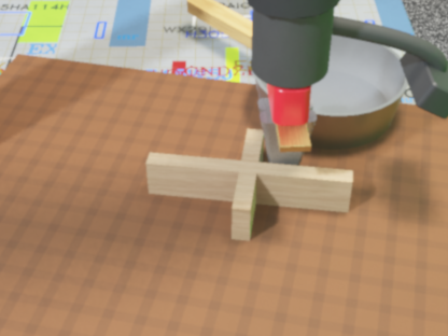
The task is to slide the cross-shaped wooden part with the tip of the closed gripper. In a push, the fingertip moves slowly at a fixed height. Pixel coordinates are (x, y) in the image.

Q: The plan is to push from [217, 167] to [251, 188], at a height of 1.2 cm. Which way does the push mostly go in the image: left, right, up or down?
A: right

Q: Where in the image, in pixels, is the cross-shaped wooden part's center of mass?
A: [248, 182]

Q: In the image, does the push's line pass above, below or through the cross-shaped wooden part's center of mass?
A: Through it

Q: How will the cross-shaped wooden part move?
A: It slides along with almost no turn.
